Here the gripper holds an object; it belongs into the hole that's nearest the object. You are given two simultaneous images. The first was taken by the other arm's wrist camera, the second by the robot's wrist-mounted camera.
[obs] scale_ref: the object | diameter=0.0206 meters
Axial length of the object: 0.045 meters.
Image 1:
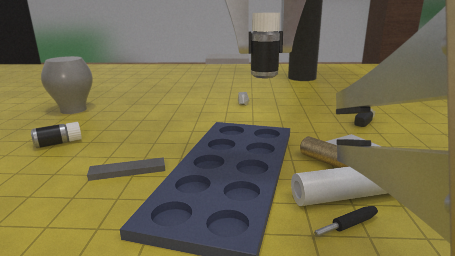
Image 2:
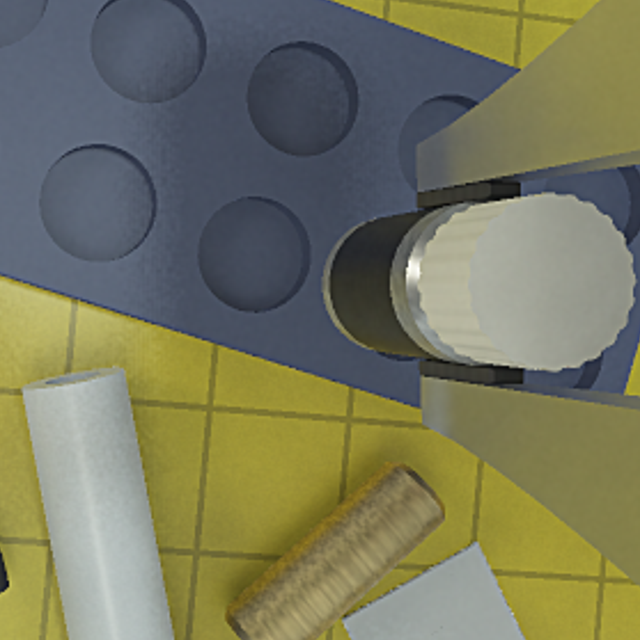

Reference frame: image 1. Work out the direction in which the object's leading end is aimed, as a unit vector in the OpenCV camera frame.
[0.01, 0.93, 0.36]
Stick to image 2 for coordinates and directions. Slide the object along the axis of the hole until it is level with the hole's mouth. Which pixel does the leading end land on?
(244, 287)
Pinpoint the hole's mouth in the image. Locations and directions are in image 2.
(254, 254)
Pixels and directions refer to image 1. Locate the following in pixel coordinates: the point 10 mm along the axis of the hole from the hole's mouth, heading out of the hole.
(252, 156)
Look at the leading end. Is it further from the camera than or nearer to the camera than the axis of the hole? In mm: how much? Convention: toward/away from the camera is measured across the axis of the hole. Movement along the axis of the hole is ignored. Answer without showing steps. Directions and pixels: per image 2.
Nearer, 3.1 mm
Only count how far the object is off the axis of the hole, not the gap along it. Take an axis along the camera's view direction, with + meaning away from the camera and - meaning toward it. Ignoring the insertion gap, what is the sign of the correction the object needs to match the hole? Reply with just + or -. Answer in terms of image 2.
+
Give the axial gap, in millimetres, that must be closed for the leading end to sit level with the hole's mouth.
78.1 mm
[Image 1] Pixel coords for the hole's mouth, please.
(252, 166)
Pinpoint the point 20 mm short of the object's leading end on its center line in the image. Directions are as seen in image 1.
(265, 48)
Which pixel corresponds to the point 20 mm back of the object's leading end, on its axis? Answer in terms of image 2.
(443, 283)
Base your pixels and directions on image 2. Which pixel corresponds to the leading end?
(381, 284)
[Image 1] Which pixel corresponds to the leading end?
(264, 76)
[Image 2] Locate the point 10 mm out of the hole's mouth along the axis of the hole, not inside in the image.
(267, 252)
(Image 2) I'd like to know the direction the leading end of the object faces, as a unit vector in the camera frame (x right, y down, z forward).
[-0.12, 0.00, 0.99]
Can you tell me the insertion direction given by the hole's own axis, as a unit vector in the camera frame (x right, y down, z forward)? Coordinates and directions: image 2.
[-0.12, 0.00, 0.99]
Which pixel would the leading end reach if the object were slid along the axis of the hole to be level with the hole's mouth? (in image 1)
(261, 167)
